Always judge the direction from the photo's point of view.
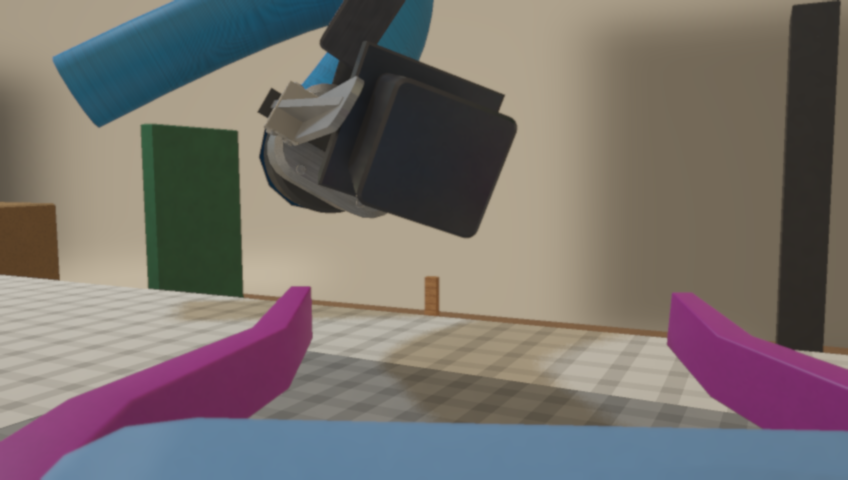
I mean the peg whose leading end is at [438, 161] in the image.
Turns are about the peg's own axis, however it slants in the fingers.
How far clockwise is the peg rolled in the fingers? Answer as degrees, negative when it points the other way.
-12

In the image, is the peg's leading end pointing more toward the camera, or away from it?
toward
